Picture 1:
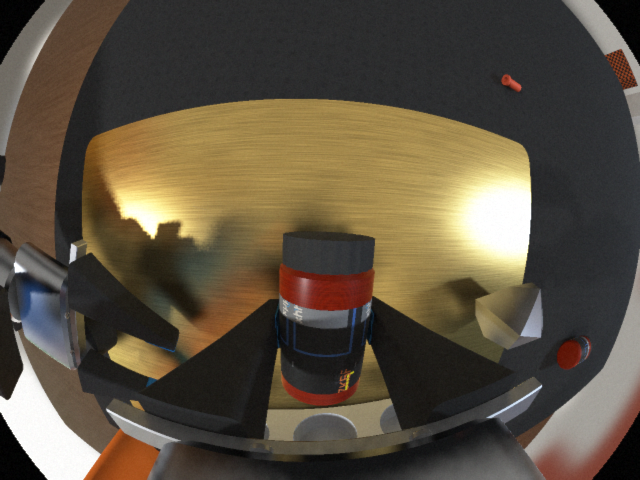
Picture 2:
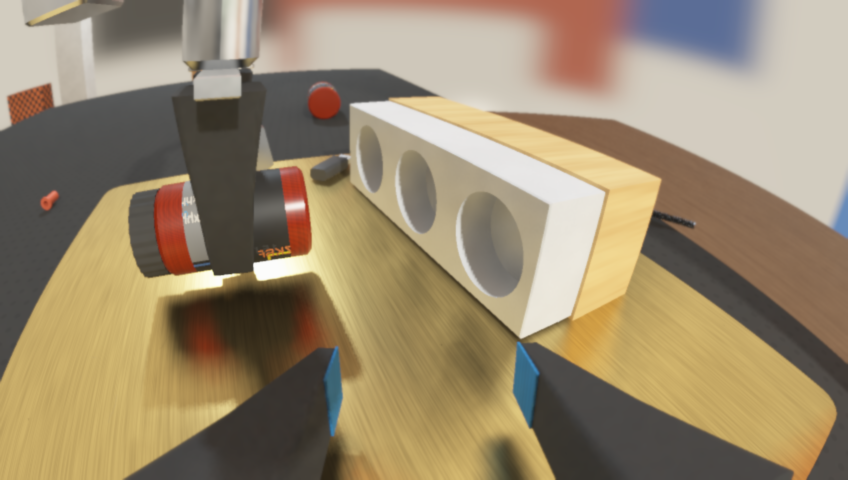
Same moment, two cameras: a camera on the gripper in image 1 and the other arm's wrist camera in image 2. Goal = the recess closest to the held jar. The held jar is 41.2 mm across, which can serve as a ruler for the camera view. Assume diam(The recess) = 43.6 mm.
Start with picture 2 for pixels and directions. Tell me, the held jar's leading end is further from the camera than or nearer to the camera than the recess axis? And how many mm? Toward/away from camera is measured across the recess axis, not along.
0 mm
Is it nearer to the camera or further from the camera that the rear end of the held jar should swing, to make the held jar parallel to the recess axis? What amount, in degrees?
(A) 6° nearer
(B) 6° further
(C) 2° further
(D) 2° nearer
A
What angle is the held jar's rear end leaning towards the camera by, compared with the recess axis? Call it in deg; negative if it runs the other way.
-6
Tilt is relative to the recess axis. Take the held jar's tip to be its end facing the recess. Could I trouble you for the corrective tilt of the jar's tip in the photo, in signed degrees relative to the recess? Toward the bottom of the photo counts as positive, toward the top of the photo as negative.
-3°
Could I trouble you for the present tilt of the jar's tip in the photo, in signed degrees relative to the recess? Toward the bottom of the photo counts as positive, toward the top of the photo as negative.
+3°
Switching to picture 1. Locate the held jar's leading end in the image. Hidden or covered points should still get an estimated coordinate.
[320, 380]
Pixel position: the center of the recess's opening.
[325, 435]
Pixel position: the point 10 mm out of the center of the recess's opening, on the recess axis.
[324, 427]
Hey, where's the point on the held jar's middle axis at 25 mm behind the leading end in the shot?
[322, 344]
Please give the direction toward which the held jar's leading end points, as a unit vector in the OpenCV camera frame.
[-0.05, 0.99, 0.11]
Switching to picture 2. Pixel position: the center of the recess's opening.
[414, 192]
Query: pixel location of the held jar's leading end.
[305, 209]
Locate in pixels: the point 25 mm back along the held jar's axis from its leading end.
[251, 217]
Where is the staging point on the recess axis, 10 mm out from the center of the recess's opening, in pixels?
[396, 195]
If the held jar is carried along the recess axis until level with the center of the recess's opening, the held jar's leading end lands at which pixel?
[413, 191]
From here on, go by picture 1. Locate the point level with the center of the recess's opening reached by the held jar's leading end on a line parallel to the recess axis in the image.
[326, 435]
